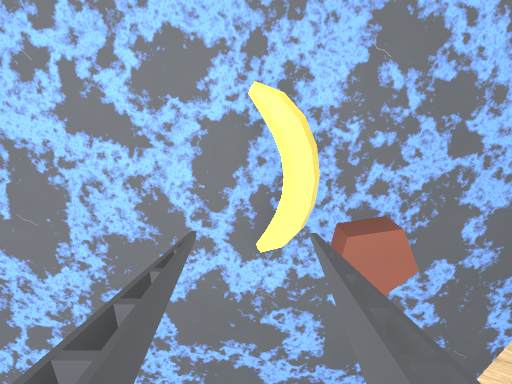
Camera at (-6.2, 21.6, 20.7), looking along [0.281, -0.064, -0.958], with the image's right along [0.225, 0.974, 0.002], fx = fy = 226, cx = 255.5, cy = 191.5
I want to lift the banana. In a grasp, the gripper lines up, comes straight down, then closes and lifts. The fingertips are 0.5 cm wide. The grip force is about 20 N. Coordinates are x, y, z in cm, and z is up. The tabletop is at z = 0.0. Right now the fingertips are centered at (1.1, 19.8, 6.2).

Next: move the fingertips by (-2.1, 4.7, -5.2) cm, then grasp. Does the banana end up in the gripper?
Yes.
